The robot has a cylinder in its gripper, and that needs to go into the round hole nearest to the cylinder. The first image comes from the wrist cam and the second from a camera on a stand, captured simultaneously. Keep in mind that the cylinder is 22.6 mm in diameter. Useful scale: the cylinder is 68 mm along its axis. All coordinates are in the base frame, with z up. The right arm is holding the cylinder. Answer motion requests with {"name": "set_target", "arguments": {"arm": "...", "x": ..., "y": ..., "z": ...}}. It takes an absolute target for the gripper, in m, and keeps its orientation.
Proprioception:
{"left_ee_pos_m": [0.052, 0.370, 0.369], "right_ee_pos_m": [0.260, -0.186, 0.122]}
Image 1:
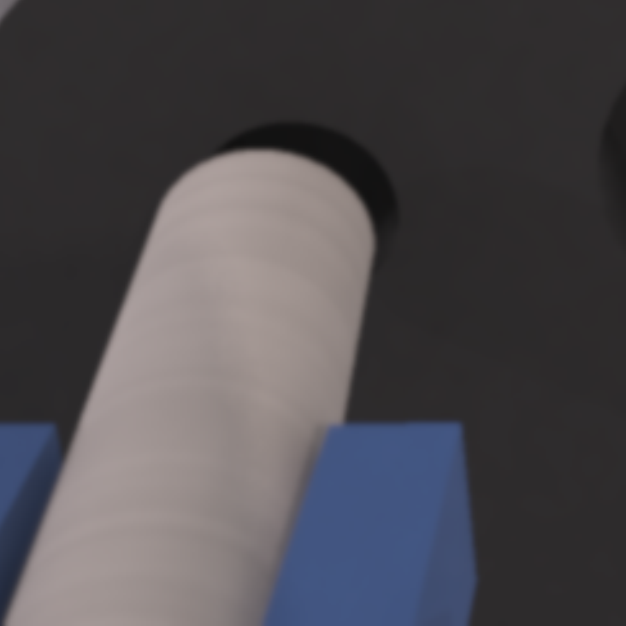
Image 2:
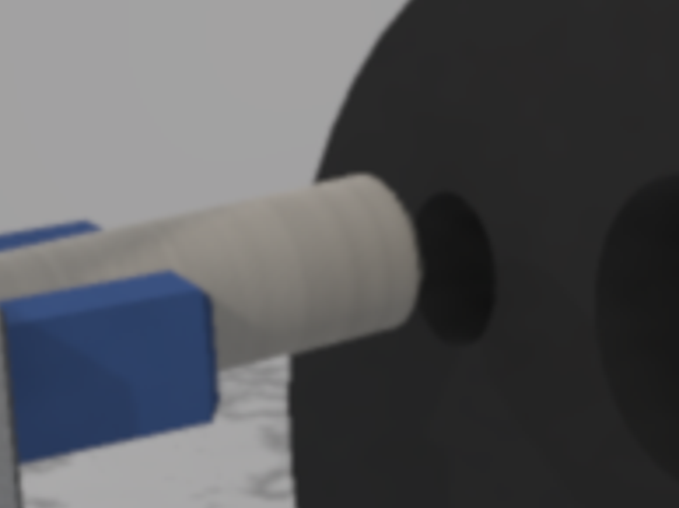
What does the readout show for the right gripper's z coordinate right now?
0.122
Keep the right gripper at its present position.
{"name": "set_target", "arguments": {"arm": "right", "x": 0.260, "y": -0.186, "z": 0.122}}
